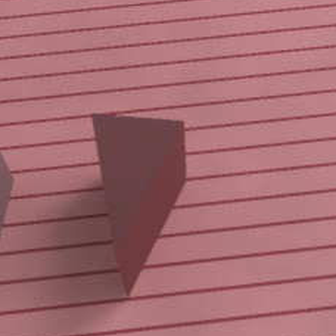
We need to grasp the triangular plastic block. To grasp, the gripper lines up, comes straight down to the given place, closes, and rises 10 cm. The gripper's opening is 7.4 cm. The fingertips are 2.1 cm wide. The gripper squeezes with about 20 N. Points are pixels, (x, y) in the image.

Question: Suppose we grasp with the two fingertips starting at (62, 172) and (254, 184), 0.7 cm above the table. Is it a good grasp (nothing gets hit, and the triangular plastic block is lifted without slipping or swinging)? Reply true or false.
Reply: true
